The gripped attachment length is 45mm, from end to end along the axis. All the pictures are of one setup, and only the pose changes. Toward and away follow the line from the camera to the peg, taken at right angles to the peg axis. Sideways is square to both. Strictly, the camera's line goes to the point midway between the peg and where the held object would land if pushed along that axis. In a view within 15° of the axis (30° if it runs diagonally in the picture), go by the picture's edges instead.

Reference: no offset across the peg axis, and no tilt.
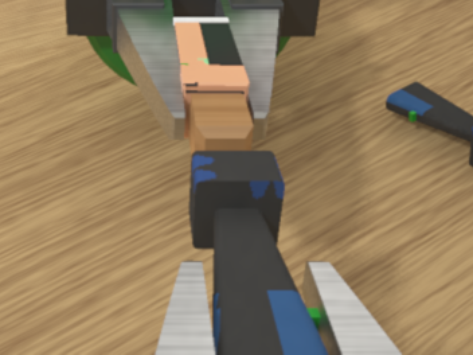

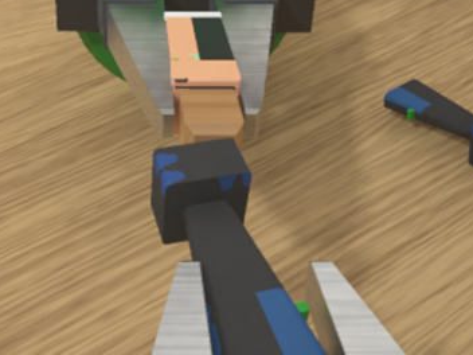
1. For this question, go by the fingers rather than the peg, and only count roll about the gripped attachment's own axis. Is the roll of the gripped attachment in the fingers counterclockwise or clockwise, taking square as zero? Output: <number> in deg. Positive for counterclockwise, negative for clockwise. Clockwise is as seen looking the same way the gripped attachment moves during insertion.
-1
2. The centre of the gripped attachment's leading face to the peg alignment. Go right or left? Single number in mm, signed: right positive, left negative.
5
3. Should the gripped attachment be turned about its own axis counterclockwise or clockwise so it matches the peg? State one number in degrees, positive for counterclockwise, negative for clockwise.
0

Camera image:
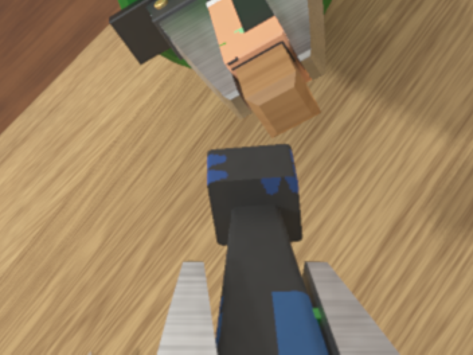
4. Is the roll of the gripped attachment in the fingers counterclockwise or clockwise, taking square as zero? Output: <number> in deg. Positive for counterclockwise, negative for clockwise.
11
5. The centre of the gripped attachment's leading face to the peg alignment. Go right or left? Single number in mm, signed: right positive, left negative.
11
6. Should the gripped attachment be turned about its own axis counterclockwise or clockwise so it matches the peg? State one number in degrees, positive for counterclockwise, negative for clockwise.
23

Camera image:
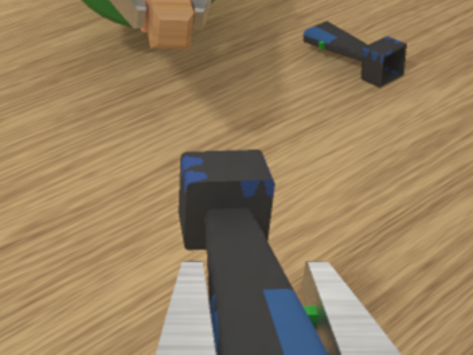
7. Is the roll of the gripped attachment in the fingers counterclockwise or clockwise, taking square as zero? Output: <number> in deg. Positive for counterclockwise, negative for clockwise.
0
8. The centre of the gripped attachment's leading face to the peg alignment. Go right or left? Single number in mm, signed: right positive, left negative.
-1
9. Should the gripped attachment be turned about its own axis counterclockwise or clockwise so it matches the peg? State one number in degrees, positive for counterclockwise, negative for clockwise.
-3

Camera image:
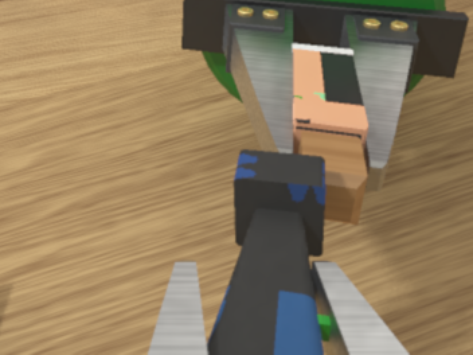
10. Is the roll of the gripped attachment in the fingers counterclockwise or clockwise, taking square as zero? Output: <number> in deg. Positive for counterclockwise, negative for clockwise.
6
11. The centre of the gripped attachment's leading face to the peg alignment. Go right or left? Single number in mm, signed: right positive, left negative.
10
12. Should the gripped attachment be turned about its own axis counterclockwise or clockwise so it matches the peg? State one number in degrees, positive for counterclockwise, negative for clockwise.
-5

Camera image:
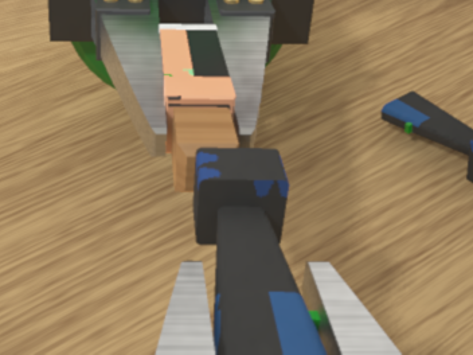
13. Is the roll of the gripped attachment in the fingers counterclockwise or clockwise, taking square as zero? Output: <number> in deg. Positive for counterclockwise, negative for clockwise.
0
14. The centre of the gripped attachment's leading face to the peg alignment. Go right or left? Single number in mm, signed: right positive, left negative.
-5
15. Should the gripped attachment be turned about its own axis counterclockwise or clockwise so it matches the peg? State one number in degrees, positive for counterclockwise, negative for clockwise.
-1

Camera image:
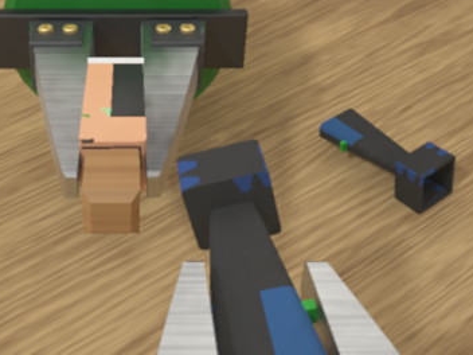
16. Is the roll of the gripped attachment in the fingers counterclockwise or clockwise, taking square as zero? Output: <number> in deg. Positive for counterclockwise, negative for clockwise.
16
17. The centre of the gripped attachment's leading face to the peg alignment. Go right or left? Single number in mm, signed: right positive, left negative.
-25
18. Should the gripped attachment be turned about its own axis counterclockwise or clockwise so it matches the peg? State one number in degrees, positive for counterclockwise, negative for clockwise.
-16

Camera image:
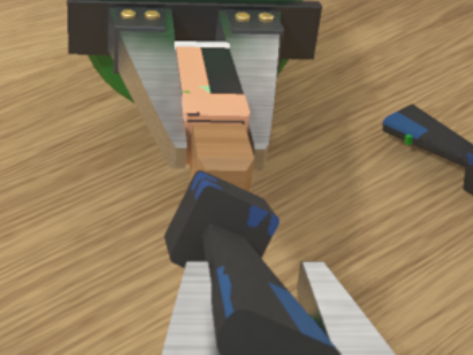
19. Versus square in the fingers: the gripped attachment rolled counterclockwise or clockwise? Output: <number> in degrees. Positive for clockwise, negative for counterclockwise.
26
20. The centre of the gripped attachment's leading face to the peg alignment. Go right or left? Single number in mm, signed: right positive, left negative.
3
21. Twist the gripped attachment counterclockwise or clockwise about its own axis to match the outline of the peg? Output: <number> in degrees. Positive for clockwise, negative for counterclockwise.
-25
